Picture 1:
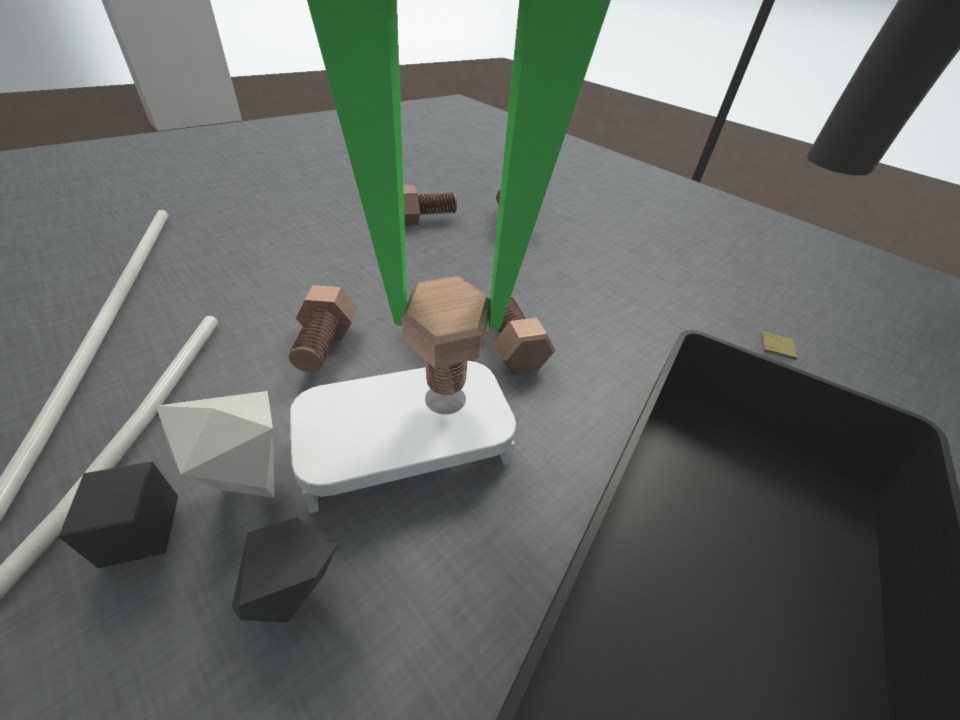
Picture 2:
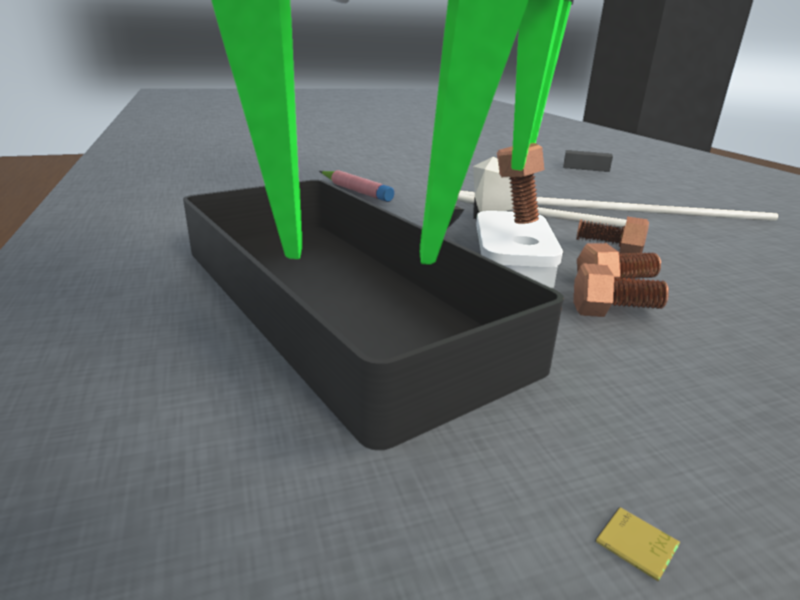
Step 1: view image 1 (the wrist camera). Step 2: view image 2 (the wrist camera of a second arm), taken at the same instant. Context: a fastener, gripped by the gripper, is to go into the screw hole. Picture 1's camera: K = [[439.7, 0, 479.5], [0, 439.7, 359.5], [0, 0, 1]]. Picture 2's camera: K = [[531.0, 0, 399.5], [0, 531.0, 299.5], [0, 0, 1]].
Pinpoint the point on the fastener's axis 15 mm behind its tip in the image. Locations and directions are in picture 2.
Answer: (524, 197)
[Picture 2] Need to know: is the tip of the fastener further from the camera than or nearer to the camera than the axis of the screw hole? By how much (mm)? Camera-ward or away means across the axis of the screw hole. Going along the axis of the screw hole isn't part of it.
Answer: 0.1 mm further
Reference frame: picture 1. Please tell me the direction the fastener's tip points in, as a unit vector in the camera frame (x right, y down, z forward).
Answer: [-0.07, 0.54, 0.84]
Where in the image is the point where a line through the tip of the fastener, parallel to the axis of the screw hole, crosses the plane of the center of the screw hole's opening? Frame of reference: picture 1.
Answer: (445, 400)
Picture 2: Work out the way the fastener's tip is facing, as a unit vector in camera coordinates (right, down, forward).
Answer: [0.19, 0.92, 0.35]
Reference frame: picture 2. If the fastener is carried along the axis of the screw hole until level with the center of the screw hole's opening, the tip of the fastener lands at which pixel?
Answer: (523, 240)
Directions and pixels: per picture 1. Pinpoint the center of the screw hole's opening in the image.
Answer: (445, 398)
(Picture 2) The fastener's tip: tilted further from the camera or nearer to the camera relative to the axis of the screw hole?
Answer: nearer
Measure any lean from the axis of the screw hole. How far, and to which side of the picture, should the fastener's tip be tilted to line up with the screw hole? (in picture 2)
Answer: 14° to the left
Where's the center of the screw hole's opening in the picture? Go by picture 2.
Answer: (525, 240)
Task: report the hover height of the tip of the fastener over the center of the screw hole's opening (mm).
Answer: 12.6
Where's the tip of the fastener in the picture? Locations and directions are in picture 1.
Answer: (446, 378)
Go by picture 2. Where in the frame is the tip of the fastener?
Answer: (526, 221)
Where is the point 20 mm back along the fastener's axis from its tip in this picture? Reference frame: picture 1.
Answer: (446, 350)
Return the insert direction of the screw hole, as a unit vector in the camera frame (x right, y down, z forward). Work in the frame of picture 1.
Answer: [-0.08, 0.73, 0.68]
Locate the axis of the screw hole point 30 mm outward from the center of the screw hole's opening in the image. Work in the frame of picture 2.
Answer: (532, 193)
